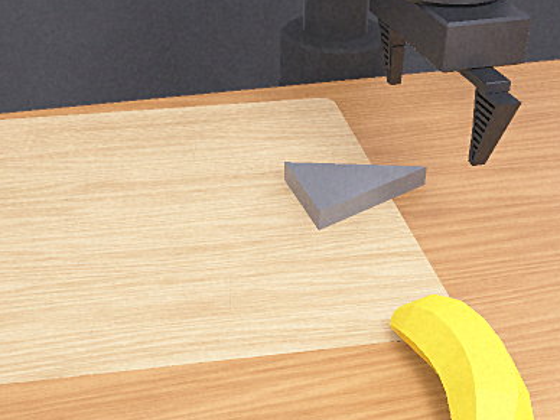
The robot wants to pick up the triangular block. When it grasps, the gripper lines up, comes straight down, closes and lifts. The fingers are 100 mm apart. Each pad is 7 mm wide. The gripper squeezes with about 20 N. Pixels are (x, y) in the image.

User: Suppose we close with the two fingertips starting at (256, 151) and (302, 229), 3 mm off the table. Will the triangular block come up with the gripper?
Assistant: No
